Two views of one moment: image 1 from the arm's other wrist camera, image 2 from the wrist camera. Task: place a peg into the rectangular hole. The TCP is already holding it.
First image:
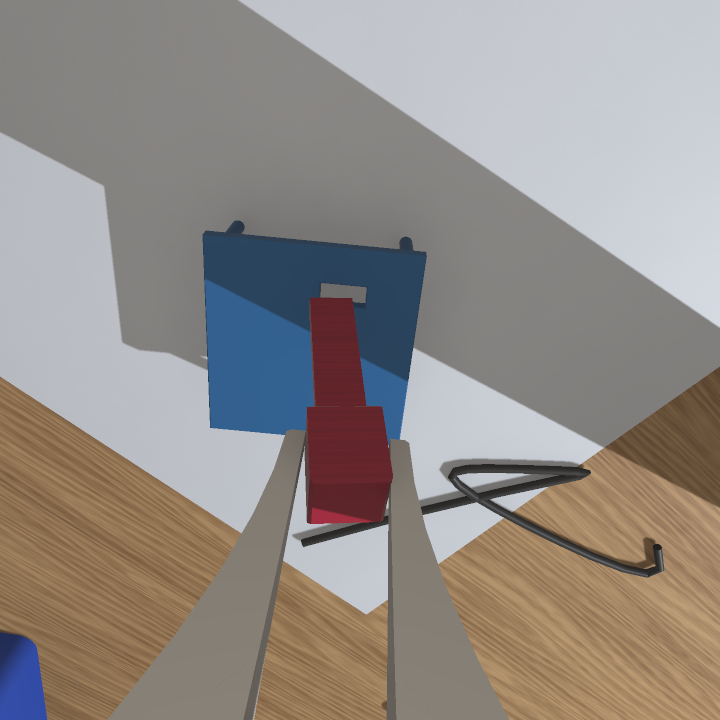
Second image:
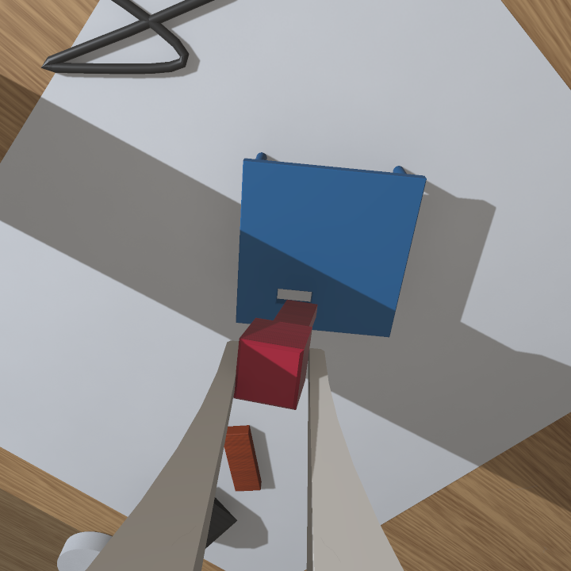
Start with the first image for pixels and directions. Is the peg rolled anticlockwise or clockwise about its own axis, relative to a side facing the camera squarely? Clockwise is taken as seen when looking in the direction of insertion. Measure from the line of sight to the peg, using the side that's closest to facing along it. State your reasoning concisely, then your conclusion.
Across its tip, its midline runs from (311, 303) to (349, 303)
Square to the camera, that would run from (311, 305) to (349, 301)
So it's rolled about 7° clockwise
So: Clockwise
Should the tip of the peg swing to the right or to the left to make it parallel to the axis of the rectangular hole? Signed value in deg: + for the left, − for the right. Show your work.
Tip at (330, 303)
50 mm back along its center line: (341, 419)
If it were straight, that would be at (314, 380)
The difference has a component of 33.5 px to the right
At about 3.76 px/mm, that's 33.5 / 3.76 = 8.9 mm
Its rear end leans asin(8.9 / 50) = 10° that way, so its tip points to the left
So: -10
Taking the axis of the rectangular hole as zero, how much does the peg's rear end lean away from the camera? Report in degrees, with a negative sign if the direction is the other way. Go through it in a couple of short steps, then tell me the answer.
Tip at (330, 303)
50 mm back along its center line: (341, 419)
If it were straight, that would be at (314, 380)
The difference has a component of 38.5 px further from the camera
At about 3.15 px/mm, that's 38.5 / 3.15 = 12.2 mm
Its rear end leans asin(12.2 / 50) = 14° that way, so its tip points nearer to the camera
So: +14
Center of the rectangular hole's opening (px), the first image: (342, 296)
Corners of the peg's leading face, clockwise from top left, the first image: (311, 297), (350, 298), (349, 309), (311, 308)
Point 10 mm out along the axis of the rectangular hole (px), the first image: (340, 308)
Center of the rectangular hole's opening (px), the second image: (294, 298)
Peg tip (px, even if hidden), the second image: (301, 307)
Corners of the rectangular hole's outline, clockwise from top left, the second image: (277, 289), (312, 292), (310, 306), (276, 303)
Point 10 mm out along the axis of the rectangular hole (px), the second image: (293, 309)
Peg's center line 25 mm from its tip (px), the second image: (293, 324)
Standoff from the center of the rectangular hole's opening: 7.6 mm
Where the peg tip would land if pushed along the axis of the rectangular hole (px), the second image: (301, 299)
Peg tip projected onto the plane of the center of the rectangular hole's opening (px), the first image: (332, 294)
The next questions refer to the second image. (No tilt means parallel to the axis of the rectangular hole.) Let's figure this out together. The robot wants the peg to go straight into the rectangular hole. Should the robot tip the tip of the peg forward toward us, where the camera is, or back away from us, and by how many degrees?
Forward toward us, 16 degrees.
